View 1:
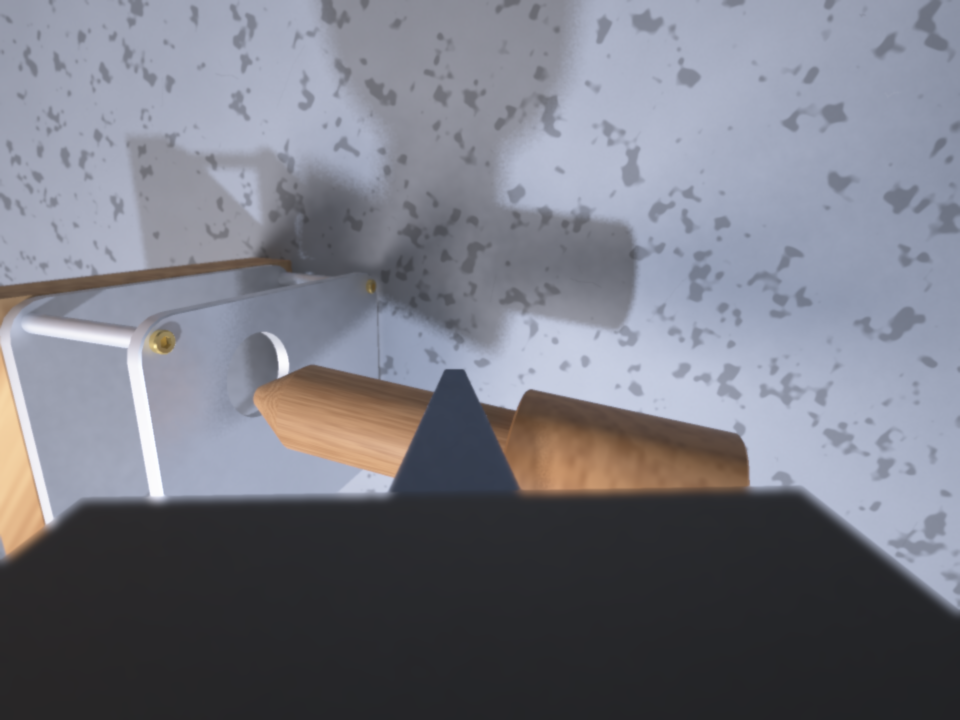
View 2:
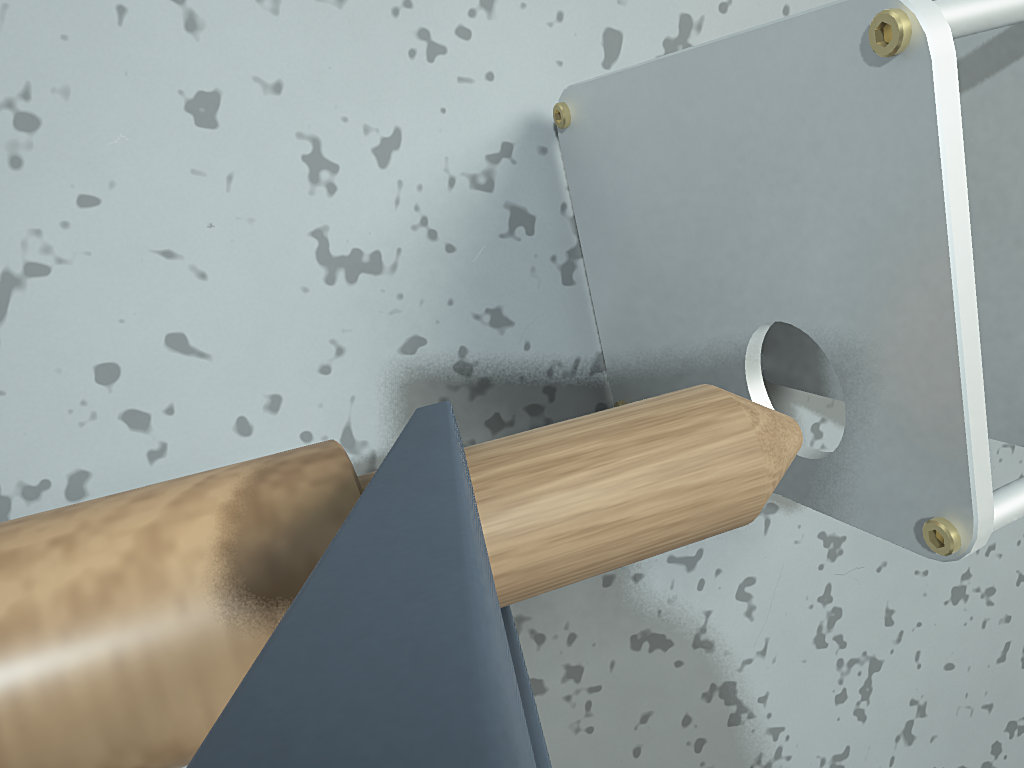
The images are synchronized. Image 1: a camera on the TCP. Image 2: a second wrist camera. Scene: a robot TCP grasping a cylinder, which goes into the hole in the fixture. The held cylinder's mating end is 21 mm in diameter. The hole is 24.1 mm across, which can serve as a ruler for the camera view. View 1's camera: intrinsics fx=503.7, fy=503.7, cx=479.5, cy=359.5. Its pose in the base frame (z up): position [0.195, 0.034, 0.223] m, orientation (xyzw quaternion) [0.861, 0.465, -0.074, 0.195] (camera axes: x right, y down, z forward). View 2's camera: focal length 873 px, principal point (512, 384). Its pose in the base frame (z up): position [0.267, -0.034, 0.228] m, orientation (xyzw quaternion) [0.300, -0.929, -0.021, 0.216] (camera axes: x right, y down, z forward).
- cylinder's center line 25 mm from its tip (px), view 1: (350, 418)
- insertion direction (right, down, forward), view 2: [0.89, -0.31, 0.33]
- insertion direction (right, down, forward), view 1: [-0.95, -0.12, 0.29]
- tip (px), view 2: (790, 433)
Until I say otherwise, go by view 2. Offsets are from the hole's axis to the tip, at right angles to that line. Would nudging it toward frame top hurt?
No
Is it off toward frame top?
No
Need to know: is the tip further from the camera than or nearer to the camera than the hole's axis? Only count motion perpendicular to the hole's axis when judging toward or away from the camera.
nearer
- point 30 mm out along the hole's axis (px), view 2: (639, 450)
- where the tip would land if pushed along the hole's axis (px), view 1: (222, 389)
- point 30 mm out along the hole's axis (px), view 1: (354, 389)
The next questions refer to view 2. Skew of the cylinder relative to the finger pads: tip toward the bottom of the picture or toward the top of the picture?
down
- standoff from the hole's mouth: 11.9 mm
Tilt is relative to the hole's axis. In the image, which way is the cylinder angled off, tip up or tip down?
Tip down
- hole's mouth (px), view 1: (260, 374)
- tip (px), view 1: (261, 395)
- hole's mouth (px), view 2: (791, 390)
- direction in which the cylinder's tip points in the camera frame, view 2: [0.92, -0.23, 0.33]
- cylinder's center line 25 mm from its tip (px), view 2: (644, 477)
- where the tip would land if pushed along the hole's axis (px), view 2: (852, 408)
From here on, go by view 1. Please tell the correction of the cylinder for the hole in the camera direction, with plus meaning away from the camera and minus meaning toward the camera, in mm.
+12.4 mm
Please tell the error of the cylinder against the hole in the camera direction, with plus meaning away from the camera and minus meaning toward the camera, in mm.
-12.4 mm
